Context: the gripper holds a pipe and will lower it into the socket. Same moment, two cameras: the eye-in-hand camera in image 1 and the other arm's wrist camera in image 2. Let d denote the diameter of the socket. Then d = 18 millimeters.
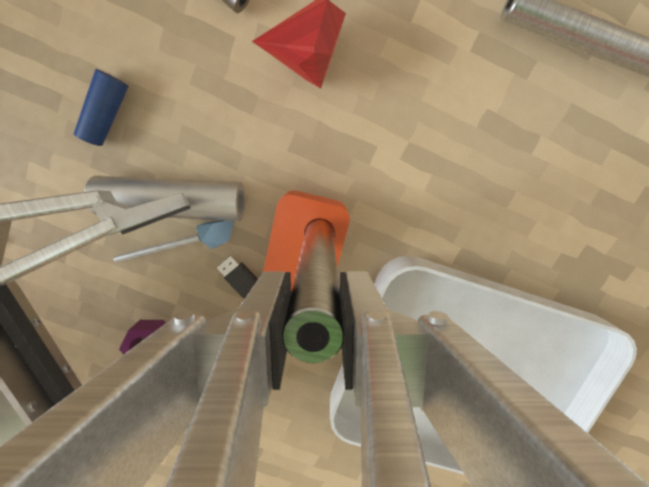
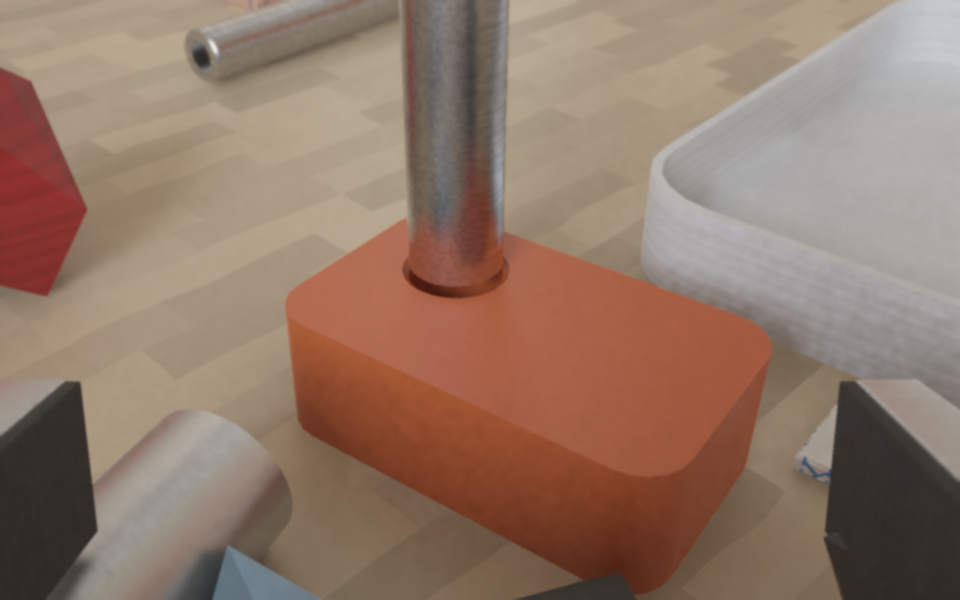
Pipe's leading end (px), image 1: (319, 233)
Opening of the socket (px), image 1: (319, 233)
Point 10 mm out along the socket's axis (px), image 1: (319, 236)
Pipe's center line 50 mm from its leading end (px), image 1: (318, 256)
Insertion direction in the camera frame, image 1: [0.00, -0.27, 0.96]
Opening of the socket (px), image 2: (456, 268)
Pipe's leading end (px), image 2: (455, 260)
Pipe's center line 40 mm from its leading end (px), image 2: (454, 55)
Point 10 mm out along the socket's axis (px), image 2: (456, 222)
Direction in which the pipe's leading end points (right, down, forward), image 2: [-0.01, 0.83, 0.56]
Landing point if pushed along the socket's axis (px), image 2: (455, 268)
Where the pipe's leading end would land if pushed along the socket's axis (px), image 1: (319, 233)

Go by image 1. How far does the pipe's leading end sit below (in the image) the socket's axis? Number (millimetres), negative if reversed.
0.0

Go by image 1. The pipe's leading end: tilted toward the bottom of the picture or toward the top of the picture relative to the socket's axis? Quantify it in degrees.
0 degrees

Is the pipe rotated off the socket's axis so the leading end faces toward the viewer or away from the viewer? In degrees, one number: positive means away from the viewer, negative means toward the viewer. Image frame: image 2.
0
